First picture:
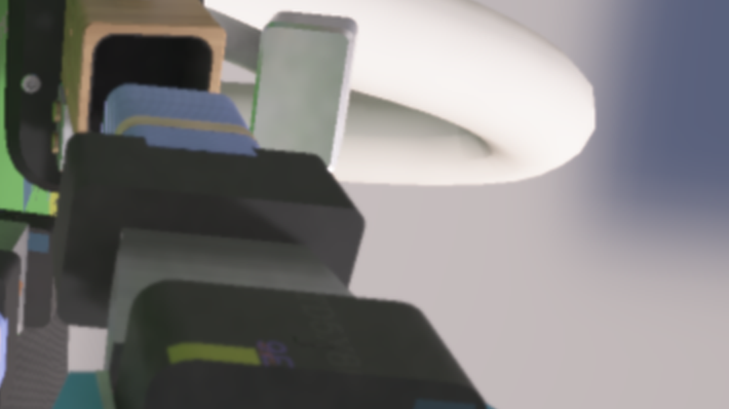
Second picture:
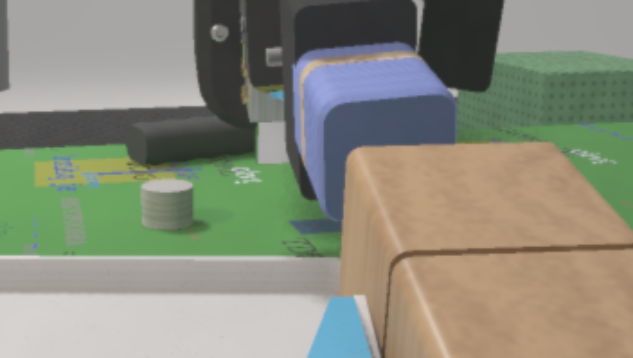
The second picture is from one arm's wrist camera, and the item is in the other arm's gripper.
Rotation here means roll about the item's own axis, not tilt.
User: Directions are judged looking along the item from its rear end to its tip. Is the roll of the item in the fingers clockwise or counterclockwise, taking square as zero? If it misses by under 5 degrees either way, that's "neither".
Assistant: neither
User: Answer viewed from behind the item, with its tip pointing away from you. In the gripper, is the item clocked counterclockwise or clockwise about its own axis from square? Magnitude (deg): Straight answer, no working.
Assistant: clockwise, 4 degrees
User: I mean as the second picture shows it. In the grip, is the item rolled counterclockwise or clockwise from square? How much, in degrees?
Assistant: counterclockwise, 4 degrees
